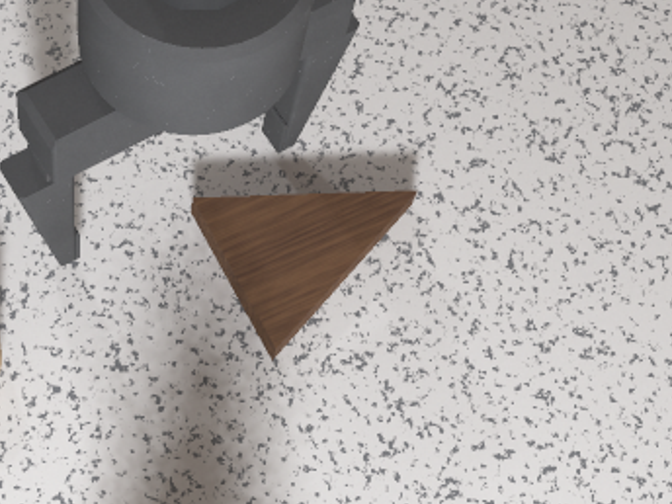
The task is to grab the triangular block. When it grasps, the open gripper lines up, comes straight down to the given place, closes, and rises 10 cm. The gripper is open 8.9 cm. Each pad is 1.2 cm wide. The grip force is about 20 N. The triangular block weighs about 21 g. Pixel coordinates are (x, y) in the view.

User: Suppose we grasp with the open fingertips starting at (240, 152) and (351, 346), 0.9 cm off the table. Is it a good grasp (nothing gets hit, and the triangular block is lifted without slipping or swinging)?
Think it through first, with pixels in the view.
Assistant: Way in: clear.
The fingers overlap it by 0.4 cm from their tips.
Width at the pads: 4.9 cm
Once gripped, the pads press on it about 25° from head-on.
Weight: about 21 g
Center of mass: (294, 250), 0.0 cm horizontally from the middle of where it's gripped
The pads can hold that.
Answer: Yes
